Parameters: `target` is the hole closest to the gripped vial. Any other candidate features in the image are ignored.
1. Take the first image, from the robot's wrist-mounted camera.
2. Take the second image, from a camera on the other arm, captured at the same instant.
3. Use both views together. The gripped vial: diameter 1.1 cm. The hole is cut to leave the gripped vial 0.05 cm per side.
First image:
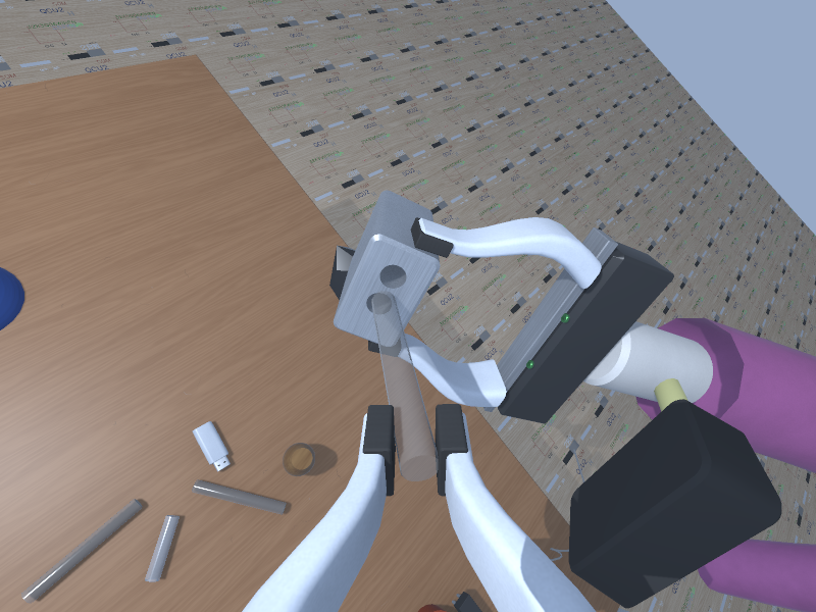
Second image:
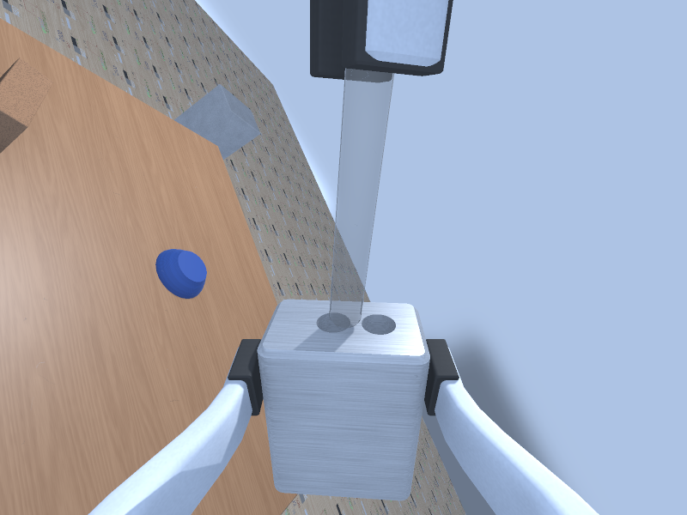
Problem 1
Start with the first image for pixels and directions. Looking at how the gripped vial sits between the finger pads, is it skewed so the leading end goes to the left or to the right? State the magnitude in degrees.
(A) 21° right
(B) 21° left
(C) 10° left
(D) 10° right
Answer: C
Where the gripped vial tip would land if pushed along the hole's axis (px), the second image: (344, 323)
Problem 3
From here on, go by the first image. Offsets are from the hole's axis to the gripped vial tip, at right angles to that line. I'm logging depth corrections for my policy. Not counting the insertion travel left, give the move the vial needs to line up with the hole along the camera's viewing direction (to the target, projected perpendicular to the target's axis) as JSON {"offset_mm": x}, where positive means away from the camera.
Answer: {"offset_mm": 3.7}
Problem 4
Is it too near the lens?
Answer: Yes
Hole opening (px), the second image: (333, 322)
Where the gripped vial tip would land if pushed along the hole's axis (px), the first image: (383, 297)
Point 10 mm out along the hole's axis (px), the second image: (333, 297)
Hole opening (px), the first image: (379, 303)
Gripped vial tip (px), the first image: (383, 300)
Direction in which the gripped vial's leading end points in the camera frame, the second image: [-0.07, 0.83, 0.55]
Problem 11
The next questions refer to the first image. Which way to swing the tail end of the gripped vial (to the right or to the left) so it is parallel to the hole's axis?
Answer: Left
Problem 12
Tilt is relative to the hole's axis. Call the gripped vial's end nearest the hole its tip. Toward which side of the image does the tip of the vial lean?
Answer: Left
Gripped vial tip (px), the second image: (344, 317)
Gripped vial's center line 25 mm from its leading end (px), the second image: (351, 257)
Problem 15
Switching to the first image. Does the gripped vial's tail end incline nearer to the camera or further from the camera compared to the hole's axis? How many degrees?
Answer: Nearer, 1°
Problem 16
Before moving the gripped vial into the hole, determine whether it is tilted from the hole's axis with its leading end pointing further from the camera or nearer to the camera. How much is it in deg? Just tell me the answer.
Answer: Further, 1°
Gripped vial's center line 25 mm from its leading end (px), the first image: (390, 332)
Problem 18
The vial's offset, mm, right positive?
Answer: 1.7 mm
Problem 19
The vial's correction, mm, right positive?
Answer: -1.7 mm
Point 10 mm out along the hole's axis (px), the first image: (377, 315)
